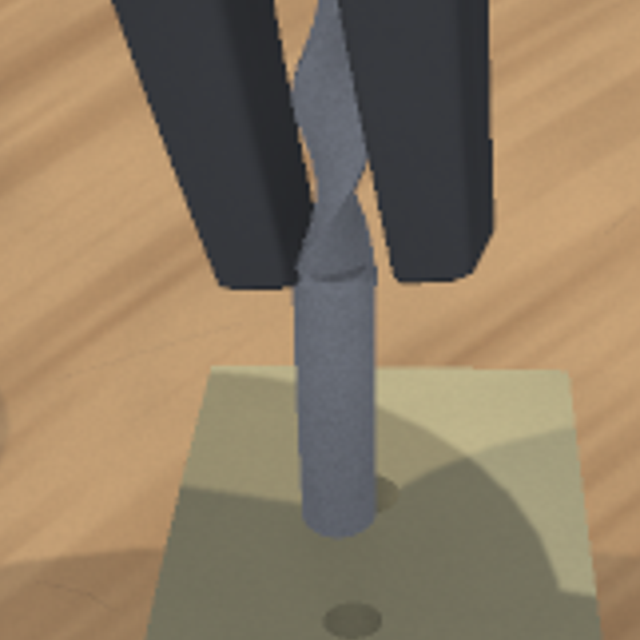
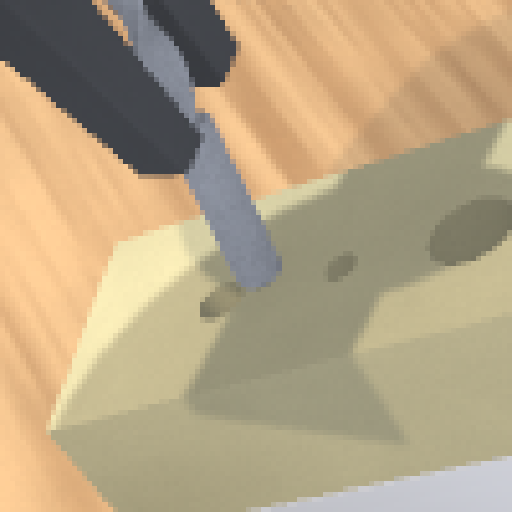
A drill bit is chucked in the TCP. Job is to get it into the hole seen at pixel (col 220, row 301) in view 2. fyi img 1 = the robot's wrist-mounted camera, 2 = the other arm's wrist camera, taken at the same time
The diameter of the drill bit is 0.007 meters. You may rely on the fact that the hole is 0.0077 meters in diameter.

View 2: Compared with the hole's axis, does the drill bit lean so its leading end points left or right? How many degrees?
8° left
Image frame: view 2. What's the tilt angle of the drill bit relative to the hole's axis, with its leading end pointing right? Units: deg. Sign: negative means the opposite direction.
-8
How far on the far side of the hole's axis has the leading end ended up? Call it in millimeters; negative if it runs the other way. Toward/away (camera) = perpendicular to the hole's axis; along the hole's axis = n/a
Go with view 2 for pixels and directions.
-7.0
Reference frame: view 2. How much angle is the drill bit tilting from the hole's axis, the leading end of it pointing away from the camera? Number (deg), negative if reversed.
6
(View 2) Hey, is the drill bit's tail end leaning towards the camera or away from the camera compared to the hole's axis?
Towards
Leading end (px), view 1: [339, 516]
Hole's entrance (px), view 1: [362, 494]
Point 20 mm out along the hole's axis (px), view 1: [362, 314]
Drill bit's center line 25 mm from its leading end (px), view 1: [334, 298]
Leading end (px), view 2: [261, 274]
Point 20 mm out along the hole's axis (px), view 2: [148, 206]
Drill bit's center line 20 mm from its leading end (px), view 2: [209, 171]
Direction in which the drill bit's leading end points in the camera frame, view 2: [0.40, 0.73, 0.55]
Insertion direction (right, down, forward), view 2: [0.54, 0.70, 0.47]
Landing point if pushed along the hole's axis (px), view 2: [274, 293]
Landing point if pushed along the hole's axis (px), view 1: [340, 551]
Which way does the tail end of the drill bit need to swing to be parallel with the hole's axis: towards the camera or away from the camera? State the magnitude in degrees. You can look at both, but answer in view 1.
10° away
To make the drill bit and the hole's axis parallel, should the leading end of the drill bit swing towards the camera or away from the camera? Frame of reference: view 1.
Towards
